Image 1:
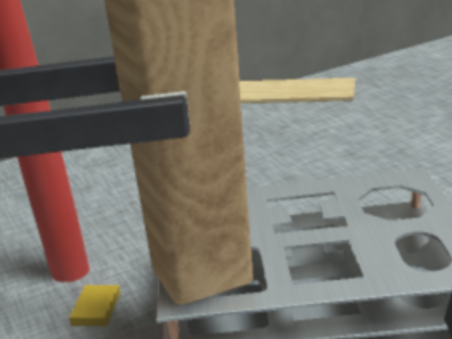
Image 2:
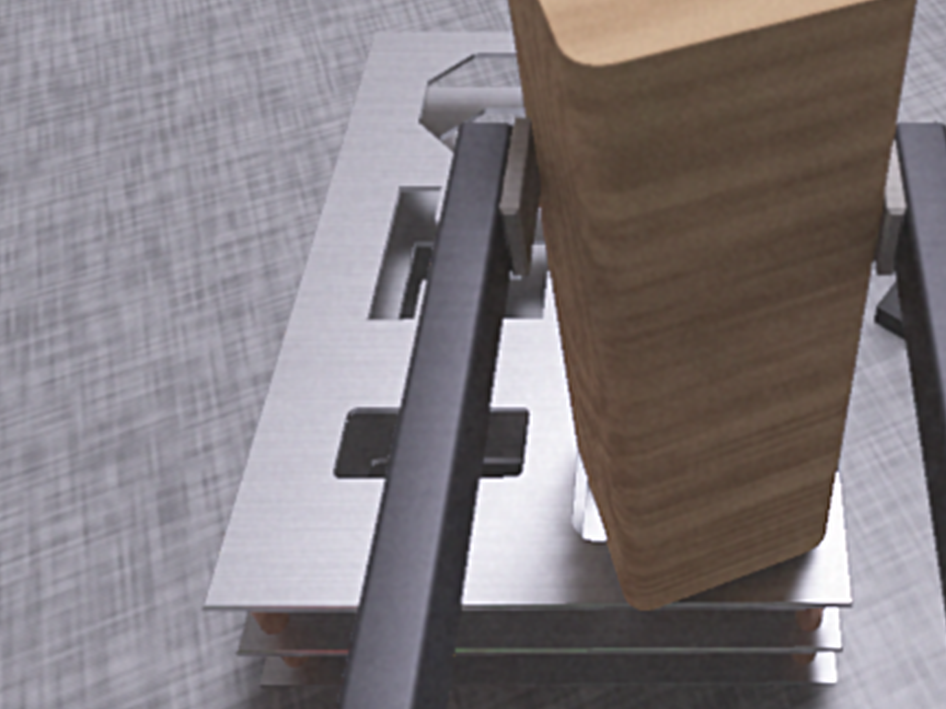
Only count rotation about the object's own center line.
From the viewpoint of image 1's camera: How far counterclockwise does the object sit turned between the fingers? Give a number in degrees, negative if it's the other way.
20.4
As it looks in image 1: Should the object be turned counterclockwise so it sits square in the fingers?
No
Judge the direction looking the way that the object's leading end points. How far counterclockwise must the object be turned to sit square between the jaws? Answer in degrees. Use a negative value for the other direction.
-20.4
